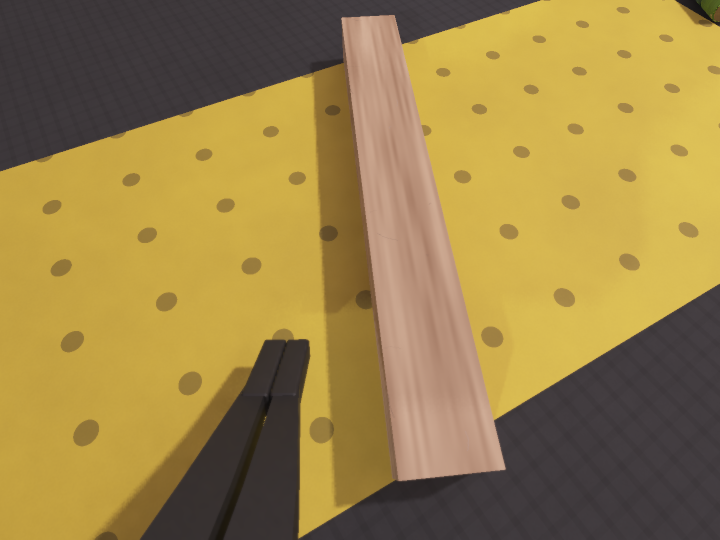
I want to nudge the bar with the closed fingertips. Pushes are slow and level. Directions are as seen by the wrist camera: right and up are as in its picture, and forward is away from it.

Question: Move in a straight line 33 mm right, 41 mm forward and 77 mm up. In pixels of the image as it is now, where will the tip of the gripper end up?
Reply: (373, 167)

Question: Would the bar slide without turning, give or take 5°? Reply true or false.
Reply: true

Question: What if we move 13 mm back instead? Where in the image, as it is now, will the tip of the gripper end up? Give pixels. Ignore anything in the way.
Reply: (280, 356)
